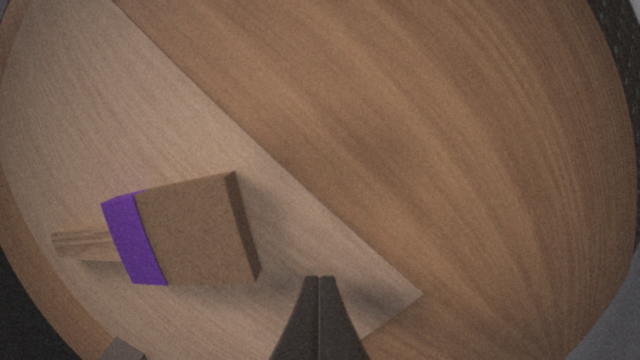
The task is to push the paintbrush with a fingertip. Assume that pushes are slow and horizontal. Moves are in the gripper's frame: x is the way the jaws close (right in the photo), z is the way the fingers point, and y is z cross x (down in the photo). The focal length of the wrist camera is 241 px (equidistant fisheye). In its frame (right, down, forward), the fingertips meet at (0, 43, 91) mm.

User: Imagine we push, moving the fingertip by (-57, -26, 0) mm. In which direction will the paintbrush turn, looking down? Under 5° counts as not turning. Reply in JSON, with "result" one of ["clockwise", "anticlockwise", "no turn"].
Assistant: {"result": "anticlockwise"}
